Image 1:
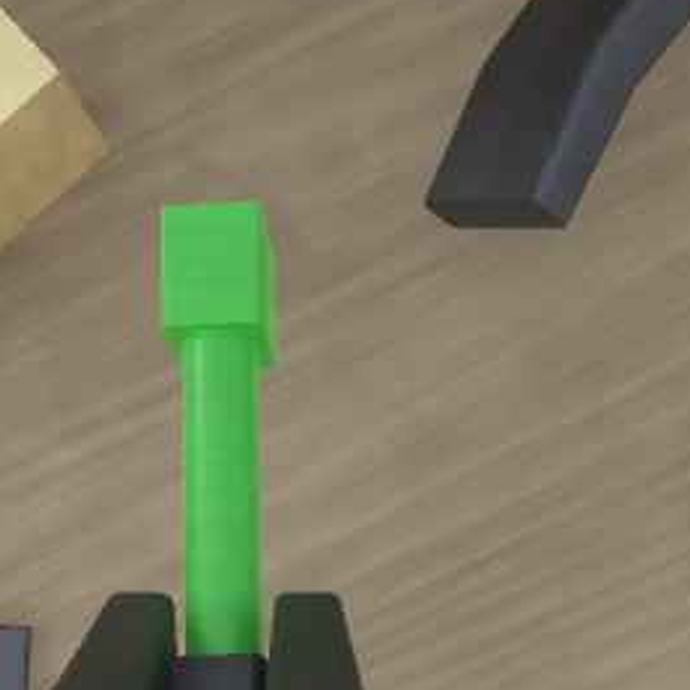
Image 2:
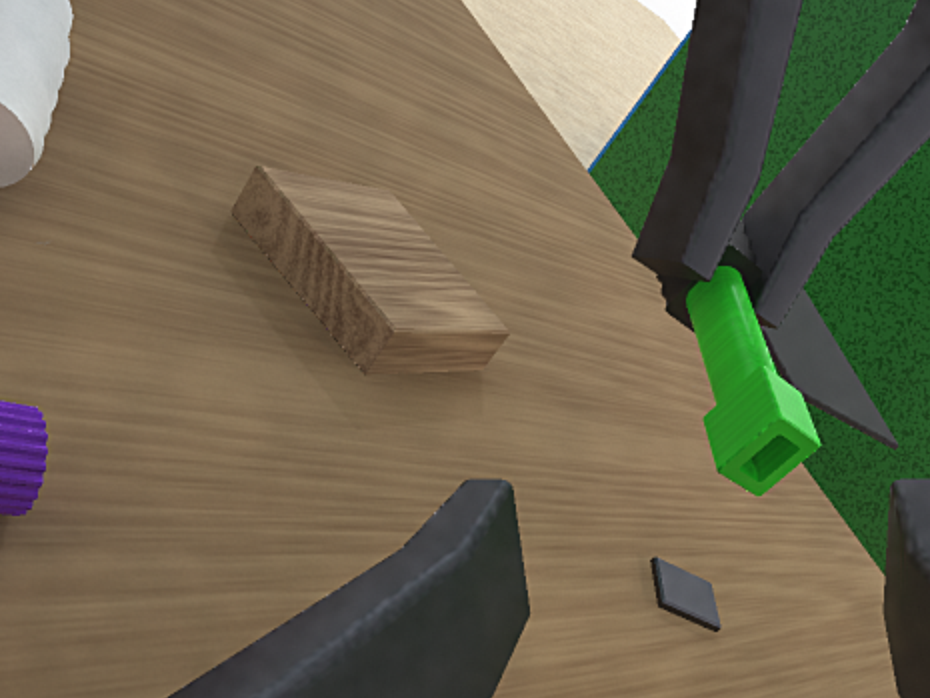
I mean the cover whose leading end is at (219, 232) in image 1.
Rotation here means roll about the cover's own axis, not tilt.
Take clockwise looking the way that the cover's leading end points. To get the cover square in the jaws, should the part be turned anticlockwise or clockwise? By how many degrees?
4 degrees clockwise

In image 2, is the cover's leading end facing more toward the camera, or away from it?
toward

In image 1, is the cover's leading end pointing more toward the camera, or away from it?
away
